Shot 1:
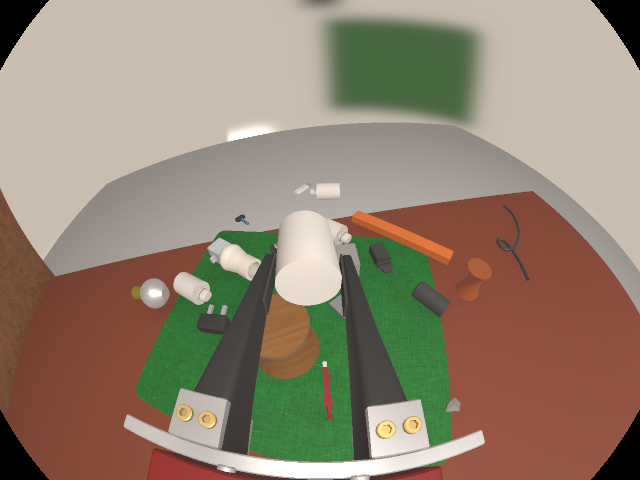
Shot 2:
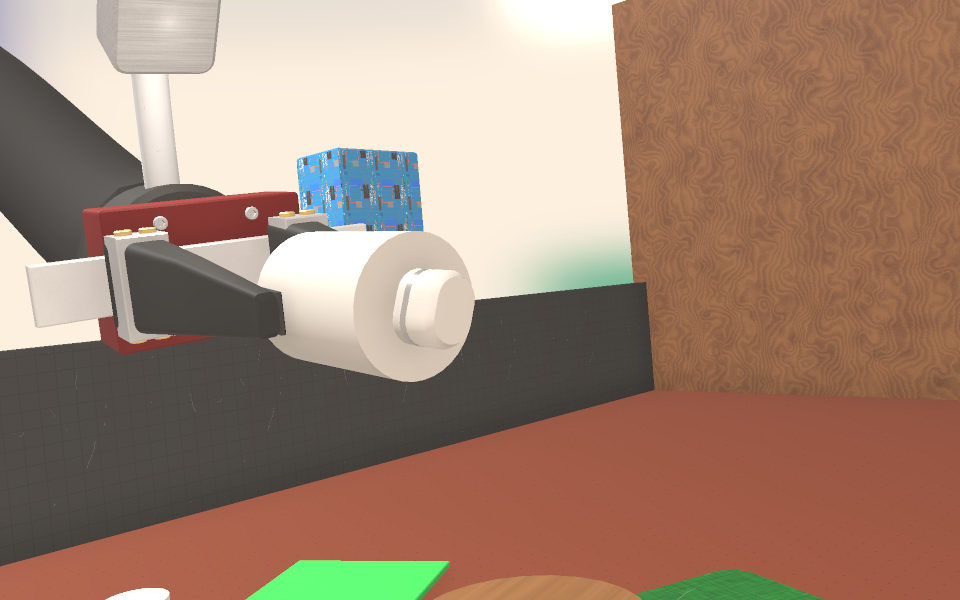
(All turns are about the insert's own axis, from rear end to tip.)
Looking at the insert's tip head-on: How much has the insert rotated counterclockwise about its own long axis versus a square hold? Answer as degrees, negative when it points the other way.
-20
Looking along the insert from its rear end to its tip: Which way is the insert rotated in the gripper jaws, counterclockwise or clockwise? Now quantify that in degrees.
20 degrees counterclockwise
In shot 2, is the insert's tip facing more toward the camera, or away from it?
Toward
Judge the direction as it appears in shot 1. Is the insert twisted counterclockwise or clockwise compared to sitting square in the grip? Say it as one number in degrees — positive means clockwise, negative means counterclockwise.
-20
